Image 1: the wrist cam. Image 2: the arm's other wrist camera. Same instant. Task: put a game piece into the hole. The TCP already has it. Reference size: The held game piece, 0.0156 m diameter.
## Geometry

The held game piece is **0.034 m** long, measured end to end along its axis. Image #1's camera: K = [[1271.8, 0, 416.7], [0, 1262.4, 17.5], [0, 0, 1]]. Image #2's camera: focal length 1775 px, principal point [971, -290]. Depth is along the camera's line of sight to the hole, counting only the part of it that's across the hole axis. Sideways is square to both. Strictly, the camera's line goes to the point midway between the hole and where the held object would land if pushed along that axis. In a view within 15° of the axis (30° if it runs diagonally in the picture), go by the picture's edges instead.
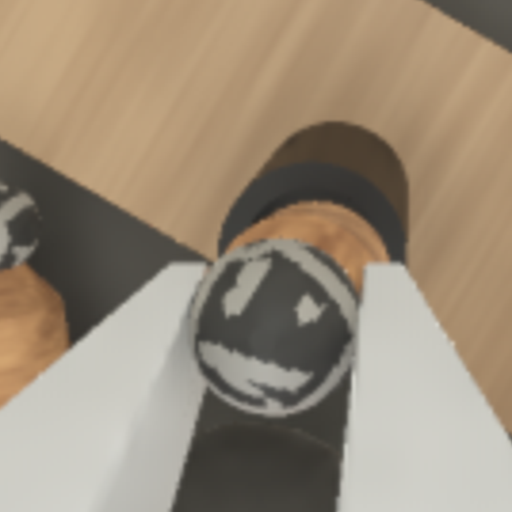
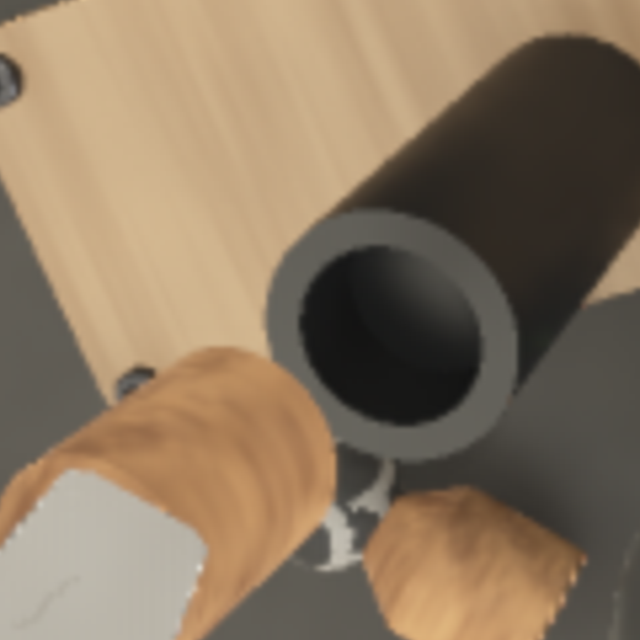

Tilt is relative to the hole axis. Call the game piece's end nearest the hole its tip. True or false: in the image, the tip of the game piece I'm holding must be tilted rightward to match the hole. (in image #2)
False
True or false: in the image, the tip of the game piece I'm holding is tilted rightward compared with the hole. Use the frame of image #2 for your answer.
True
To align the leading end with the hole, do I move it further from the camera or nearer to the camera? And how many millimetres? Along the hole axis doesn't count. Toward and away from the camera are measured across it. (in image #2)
2 mm further
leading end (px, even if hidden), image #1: [314, 277]
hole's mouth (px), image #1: [312, 255]
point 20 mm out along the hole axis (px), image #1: [296, 298]
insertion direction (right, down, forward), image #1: [0.00, -0.03, 1.00]
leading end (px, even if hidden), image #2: [244, 446]
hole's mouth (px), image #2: [390, 336]
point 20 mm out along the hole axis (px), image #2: [257, 481]
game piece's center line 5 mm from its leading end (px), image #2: [197, 485]
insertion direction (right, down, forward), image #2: [0.16, -0.17, 0.97]
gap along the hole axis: 20 mm
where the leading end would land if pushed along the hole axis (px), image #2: [381, 303]
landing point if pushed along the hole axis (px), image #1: [328, 236]
